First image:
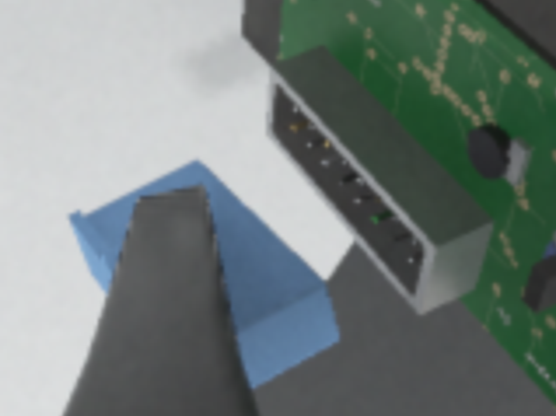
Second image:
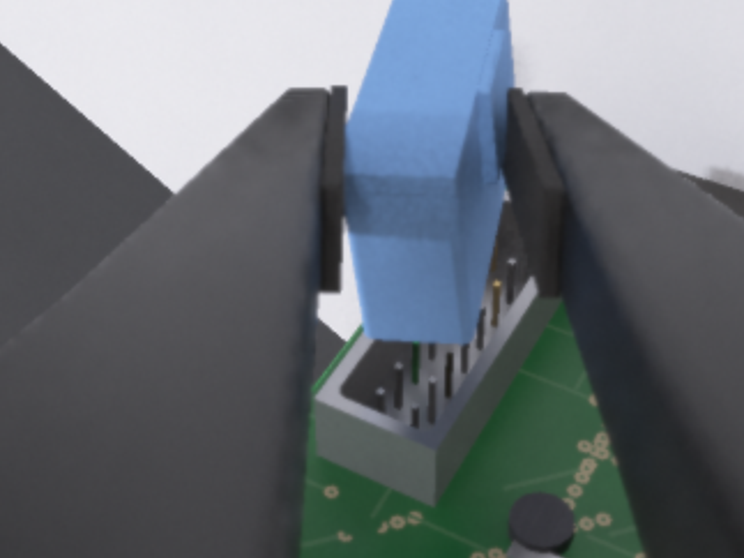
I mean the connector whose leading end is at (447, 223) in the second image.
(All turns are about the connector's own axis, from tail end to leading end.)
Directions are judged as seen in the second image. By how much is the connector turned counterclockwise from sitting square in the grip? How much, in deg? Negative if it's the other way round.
-12
